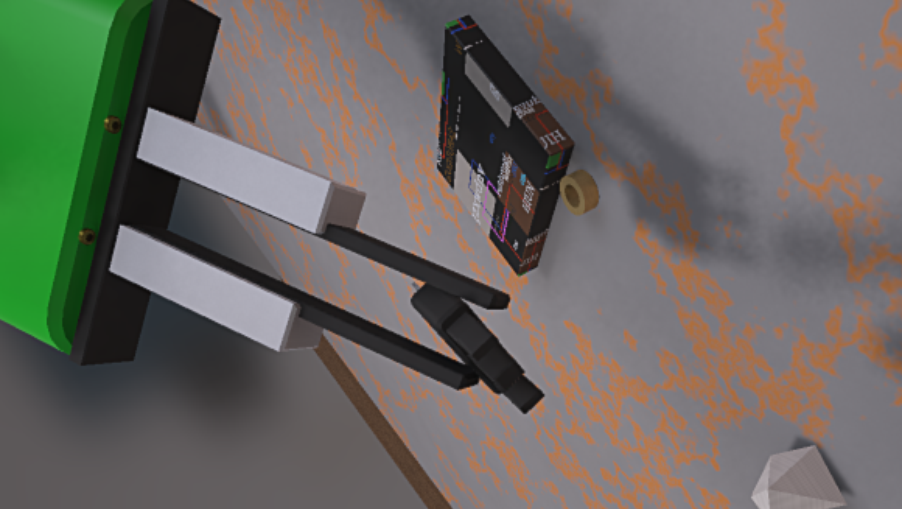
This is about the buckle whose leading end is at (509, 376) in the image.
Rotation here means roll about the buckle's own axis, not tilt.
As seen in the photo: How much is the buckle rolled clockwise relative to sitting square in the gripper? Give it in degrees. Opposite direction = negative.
29

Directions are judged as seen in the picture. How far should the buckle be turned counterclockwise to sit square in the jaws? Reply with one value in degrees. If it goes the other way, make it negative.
29

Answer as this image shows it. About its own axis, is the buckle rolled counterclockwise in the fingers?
no
